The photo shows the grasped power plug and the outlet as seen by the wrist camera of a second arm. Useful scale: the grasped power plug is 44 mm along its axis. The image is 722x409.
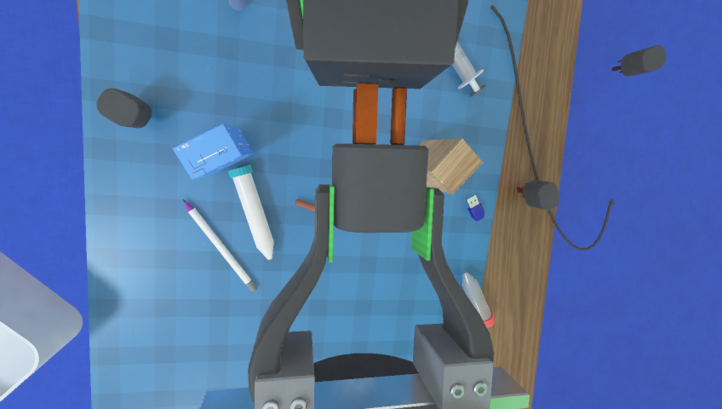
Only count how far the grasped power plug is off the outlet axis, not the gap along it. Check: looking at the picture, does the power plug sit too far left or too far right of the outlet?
Too far right

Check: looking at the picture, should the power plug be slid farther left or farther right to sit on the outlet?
Farther left

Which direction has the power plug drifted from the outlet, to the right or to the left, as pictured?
It has drifted to the right.

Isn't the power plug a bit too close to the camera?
Yes
